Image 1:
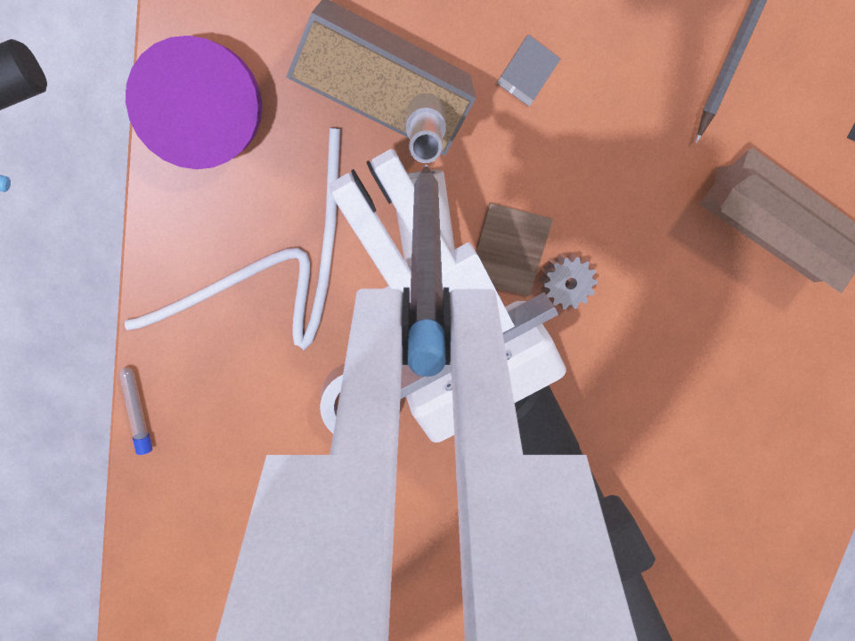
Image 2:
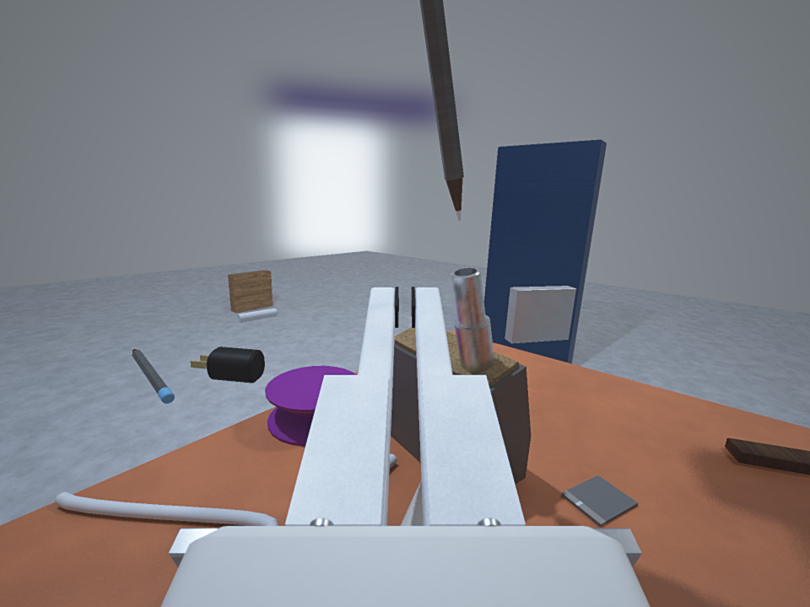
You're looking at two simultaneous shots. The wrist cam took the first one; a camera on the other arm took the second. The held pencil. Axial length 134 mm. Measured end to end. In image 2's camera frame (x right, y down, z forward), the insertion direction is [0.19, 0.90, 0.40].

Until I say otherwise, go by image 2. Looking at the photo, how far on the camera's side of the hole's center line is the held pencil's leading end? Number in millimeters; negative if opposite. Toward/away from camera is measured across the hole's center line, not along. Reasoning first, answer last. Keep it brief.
Image 2: leading end at (459, 220), hole at (465, 271)
Image 1: leading end at (426, 165), hole at (425, 147)
Let g be the gap along the axis, d the offset away from image 2's camera, and s the offset to the right in image 2
s ≈ 0.4 mm
In image 2 it looks 23.6 mm out along the axis: 0.94 g + 0.35 d = 23.6
In image 1 it looks 7.0 mm out along the axis: 0.31 g - 0.89 d - 0.34 s = 7.0
Solving: g = 24.9 mm, d = 0.6 mm
Answer: -0.6
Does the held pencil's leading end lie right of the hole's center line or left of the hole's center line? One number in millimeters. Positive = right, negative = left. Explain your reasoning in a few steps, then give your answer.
Leading end at (459, 220), hole at (465, 271)
Gap along the axis ≈ 24.9 mm
Pushed straight in, it lands at (466, 271)
Its miss has a component of 0.9 px right
Scale that way ≈ 2.09 px/mm
Offset = 0.9 / 2.09 = 0.4 mm
Answer: 0.4
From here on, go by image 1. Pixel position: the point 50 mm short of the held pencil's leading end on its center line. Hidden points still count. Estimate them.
(426, 217)
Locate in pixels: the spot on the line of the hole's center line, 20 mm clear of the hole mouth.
(425, 163)
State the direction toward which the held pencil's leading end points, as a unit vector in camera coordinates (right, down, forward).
[0.00, -0.53, 0.85]
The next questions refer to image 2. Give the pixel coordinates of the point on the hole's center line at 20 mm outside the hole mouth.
(460, 231)
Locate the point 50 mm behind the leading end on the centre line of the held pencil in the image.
(444, 99)
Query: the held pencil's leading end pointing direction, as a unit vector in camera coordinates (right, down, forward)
[0.19, 0.90, 0.40]
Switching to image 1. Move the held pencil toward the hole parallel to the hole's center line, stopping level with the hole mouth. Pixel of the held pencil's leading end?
(426, 145)
